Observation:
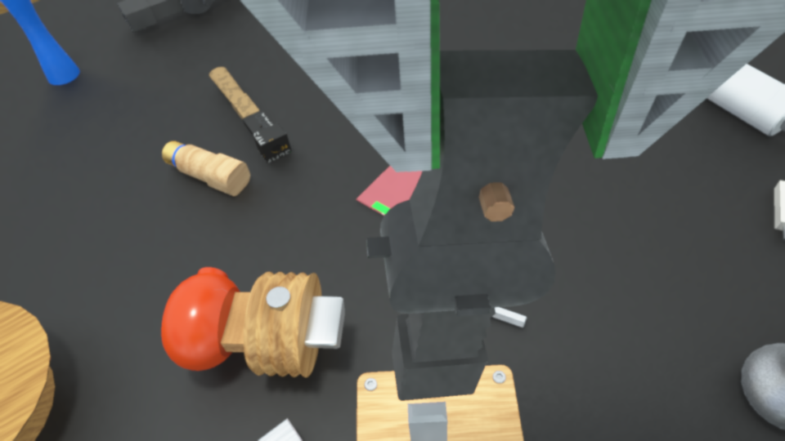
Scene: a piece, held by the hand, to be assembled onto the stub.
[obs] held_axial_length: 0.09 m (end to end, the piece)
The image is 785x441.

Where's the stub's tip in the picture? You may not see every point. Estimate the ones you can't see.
(427, 410)
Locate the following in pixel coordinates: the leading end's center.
(432, 371)
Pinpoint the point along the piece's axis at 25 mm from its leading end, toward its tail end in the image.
(446, 321)
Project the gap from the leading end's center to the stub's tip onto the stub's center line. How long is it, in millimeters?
22.2 mm
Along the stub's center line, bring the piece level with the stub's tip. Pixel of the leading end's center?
(433, 403)
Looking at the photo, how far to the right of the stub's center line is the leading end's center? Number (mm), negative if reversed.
+1.9
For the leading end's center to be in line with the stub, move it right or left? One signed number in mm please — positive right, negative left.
-1.9
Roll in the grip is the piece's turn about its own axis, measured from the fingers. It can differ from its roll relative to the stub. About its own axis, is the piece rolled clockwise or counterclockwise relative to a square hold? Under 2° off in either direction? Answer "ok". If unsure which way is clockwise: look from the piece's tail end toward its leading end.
Counterclockwise
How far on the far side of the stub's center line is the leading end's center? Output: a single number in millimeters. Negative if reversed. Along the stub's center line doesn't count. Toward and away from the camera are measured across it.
+1.8
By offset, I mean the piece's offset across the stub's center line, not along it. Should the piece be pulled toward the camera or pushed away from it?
pulled
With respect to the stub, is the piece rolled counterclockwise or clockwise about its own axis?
Counterclockwise
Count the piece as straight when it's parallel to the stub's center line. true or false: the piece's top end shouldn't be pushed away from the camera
true
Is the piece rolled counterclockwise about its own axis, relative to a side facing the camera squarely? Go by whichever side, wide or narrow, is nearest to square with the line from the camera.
Yes
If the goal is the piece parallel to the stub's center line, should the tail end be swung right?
No
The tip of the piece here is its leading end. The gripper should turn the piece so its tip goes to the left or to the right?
So the tip goes to the right.
